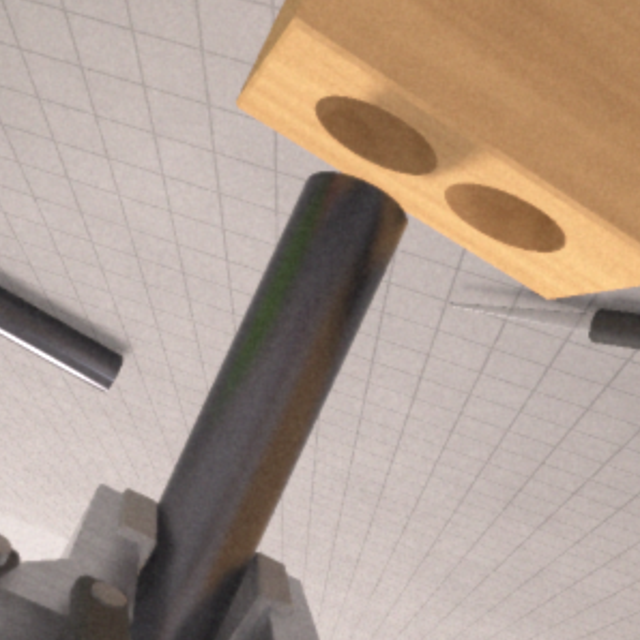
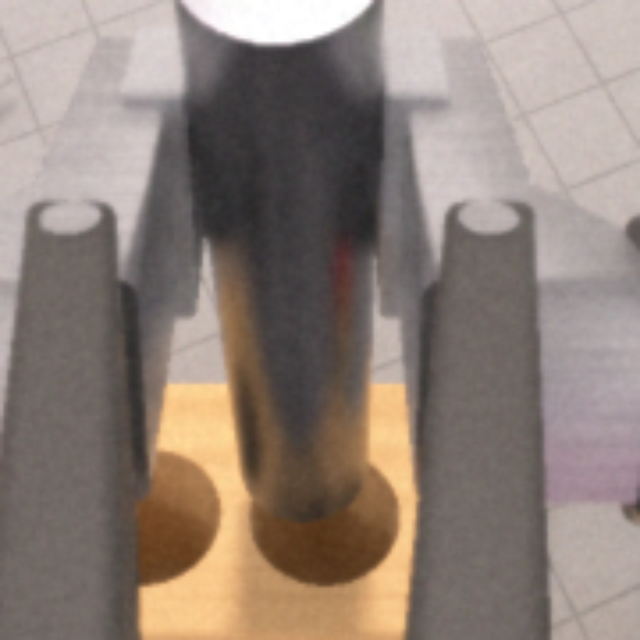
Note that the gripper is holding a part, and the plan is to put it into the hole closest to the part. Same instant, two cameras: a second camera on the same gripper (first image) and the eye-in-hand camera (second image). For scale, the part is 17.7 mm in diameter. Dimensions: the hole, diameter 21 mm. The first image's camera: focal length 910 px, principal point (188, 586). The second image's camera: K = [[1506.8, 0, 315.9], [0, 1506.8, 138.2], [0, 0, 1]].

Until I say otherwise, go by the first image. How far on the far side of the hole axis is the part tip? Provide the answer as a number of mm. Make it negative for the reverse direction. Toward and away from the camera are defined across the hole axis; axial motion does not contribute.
+4.1

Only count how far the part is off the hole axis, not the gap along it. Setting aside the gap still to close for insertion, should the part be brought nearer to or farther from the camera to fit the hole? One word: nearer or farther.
nearer

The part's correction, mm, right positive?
-2.1 mm

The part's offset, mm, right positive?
2.1 mm

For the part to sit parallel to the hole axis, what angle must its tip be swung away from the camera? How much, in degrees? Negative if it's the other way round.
-7

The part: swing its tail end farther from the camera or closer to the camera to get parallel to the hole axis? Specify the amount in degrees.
7 deg farther

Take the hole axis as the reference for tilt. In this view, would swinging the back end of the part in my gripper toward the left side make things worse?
No
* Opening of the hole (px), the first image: (375, 137)
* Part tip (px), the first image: (356, 204)
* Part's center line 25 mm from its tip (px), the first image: (290, 346)
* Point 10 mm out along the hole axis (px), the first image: (344, 197)
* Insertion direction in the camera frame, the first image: [0.45, -0.88, -0.14]
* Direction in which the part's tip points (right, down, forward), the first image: [0.42, -0.91, -0.02]
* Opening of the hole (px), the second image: (324, 515)
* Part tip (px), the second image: (303, 459)
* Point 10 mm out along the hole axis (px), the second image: (325, 478)
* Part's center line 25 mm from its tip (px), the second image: (299, 376)
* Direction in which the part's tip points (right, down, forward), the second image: [0.02, 0.58, 0.81]
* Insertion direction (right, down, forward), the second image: [0.00, 0.68, 0.74]
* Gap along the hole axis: 8.8 mm
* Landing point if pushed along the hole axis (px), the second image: (304, 492)
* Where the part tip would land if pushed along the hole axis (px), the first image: (382, 152)
